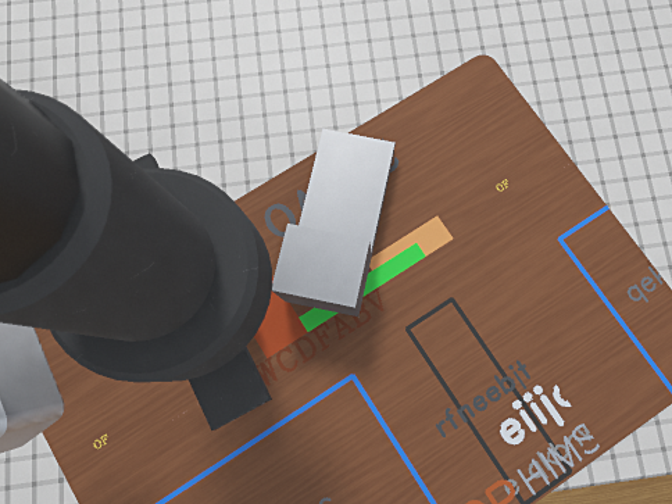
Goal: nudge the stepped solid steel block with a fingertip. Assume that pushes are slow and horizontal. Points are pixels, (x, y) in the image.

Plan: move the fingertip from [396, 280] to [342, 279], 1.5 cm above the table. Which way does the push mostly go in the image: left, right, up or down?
left

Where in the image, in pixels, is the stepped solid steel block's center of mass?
[334, 239]

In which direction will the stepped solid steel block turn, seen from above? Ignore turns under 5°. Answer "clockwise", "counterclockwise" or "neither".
clockwise
